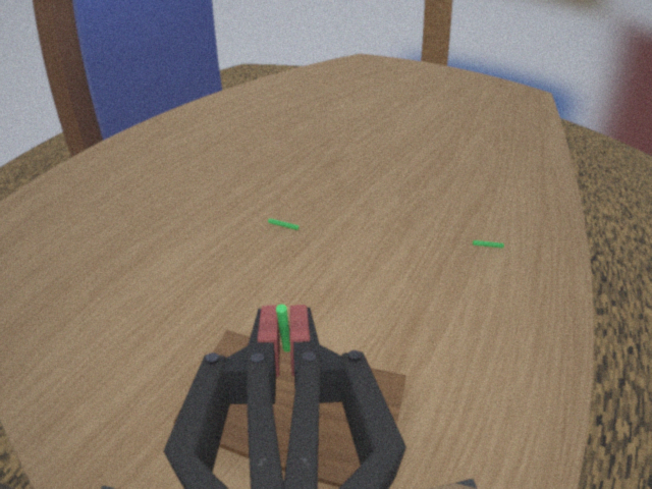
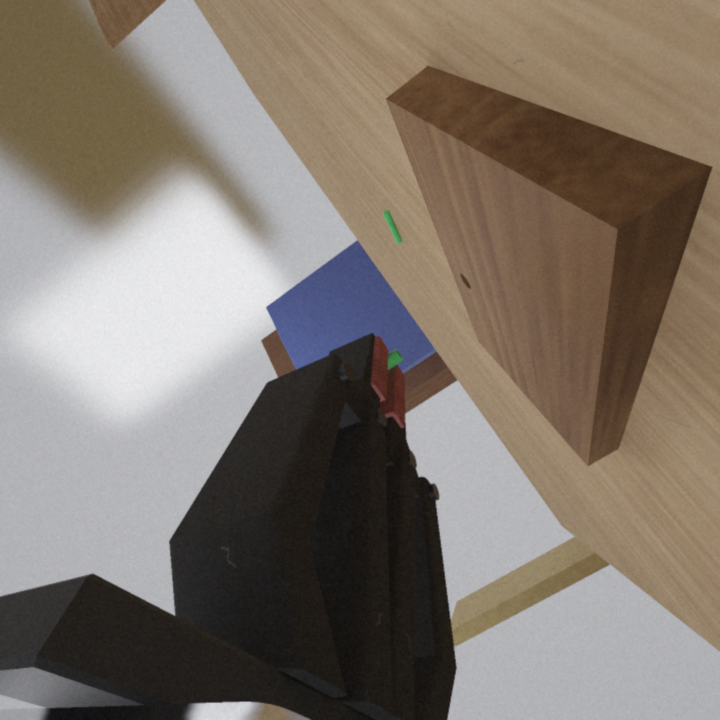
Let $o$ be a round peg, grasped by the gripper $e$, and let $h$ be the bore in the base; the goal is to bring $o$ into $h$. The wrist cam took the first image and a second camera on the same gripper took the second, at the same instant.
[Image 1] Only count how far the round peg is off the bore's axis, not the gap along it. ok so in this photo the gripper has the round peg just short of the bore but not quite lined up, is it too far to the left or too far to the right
too far to the left
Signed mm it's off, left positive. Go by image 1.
5.3 mm
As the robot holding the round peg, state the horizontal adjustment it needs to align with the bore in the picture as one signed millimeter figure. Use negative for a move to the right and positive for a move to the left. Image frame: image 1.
-5.3 mm
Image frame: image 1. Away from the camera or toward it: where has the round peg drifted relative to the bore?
Toward it
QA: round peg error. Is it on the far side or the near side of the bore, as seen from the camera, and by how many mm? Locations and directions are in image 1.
Near side, 6.9 mm
